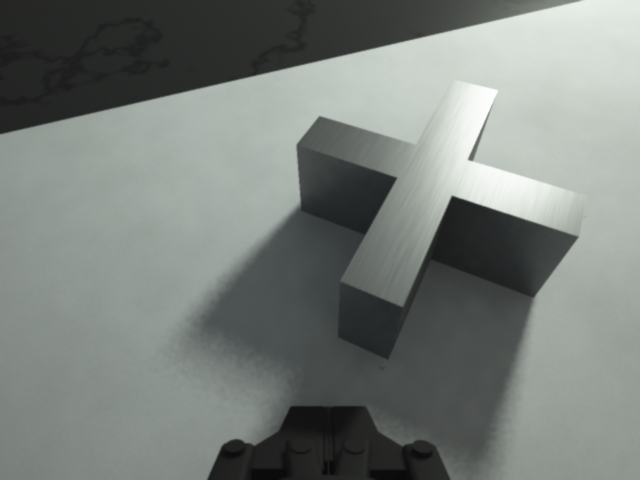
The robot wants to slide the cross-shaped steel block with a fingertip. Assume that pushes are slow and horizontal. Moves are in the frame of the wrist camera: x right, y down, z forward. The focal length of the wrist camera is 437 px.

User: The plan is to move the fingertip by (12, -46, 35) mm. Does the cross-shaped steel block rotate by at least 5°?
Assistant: Yes

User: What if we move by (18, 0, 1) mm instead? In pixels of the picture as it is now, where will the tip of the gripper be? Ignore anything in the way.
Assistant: (392, 424)
